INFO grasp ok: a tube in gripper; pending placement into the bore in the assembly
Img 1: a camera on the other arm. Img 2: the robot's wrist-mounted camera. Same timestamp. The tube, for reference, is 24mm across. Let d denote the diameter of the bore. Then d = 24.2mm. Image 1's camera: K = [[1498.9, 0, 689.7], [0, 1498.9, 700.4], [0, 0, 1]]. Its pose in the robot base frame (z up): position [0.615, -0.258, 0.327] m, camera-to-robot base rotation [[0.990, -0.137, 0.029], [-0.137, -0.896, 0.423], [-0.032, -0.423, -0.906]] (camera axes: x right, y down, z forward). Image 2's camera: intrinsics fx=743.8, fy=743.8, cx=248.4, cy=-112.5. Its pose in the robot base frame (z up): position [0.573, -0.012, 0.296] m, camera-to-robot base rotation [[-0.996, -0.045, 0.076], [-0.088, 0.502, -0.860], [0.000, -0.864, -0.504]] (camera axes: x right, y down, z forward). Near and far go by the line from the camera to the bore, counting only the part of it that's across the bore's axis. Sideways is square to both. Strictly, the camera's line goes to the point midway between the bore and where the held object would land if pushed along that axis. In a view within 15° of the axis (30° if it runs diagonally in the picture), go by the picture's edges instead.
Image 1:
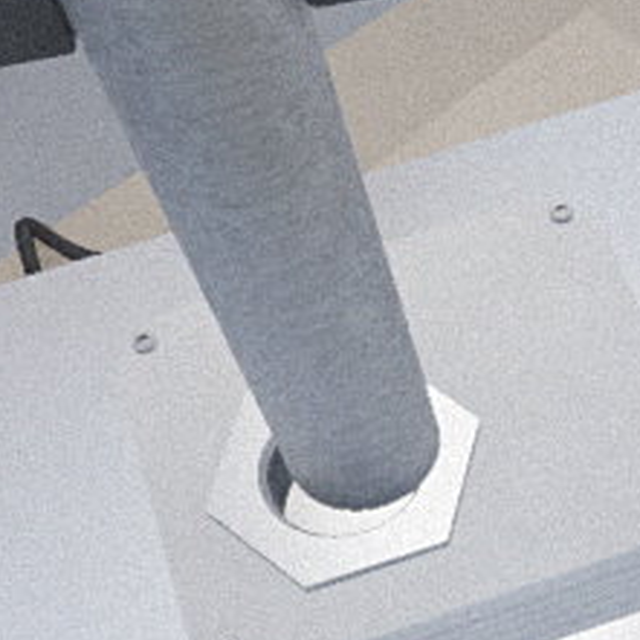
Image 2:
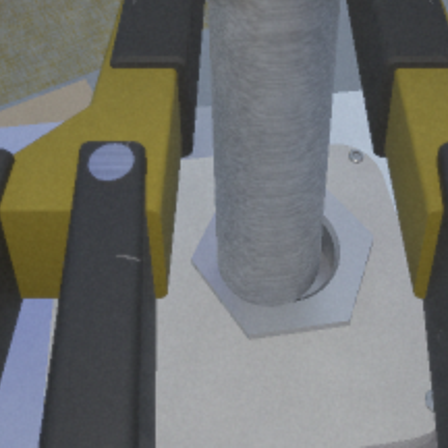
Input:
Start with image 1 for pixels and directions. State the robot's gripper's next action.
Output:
Move the tube 4.1 mm left and 1.6 mm toward the camera. Then guide it straight in.
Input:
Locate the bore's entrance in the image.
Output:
[343, 463]
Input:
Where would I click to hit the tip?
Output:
[364, 446]
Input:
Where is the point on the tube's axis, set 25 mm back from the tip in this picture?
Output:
[323, 342]
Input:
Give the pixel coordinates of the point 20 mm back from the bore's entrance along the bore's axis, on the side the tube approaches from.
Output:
[308, 384]
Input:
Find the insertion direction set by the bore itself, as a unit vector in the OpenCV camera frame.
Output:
[0.03, 0.42, 0.91]
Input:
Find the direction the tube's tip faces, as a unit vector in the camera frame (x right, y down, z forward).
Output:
[0.03, 0.42, 0.91]
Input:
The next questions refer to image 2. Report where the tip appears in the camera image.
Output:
[268, 255]
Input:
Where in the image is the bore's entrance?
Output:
[283, 246]
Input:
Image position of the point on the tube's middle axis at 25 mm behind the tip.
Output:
[269, 184]
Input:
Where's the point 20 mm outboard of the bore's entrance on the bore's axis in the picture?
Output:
[286, 190]
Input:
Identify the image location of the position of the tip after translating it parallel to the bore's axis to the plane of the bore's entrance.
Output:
[268, 256]
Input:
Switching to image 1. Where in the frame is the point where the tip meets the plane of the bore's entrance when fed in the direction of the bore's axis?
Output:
[364, 446]
